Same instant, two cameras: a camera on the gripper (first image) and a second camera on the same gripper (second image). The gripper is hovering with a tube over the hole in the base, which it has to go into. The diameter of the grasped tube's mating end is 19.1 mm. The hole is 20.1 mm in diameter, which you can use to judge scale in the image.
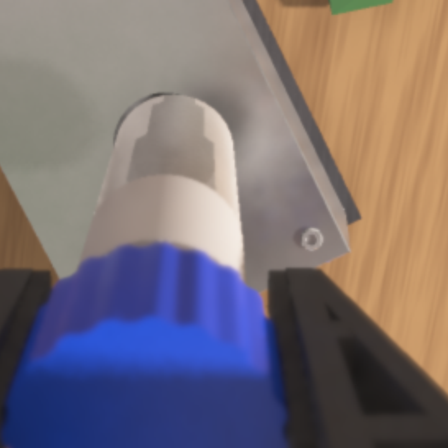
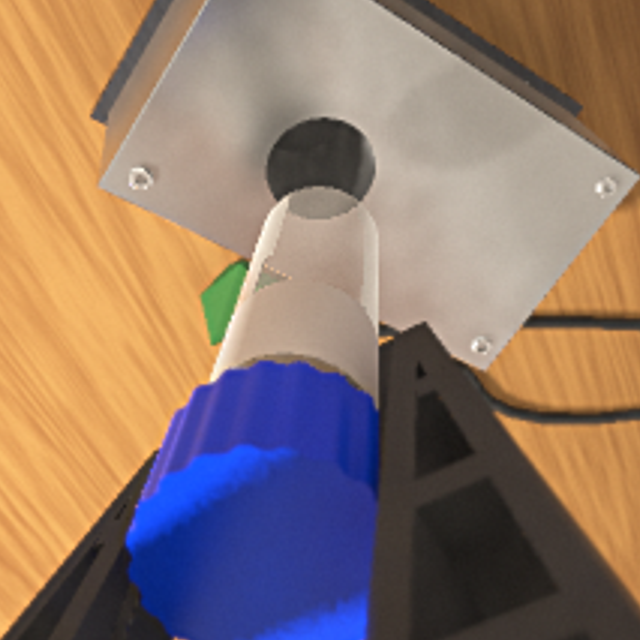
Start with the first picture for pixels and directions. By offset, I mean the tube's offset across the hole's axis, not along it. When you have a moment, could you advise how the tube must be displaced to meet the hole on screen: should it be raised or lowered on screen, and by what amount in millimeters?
Lowered, 1.9 mm
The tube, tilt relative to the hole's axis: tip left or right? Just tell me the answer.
left
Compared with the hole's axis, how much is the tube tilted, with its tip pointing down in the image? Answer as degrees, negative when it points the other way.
-12
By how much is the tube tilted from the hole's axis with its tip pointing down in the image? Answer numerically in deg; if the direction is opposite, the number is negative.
-12
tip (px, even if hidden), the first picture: (174, 149)
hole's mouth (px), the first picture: (166, 146)
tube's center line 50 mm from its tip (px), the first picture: (160, 294)
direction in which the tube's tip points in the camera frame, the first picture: [-0.04, -0.35, 0.94]
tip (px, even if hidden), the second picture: (320, 240)
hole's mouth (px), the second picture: (321, 170)
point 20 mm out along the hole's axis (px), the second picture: (340, 218)
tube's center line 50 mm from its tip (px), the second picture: (293, 401)
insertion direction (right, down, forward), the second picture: [-0.20, -0.46, 0.86]
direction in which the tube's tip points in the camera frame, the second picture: [0.01, -0.36, 0.93]
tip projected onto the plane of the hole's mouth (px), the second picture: (304, 191)
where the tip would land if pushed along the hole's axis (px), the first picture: (191, 137)
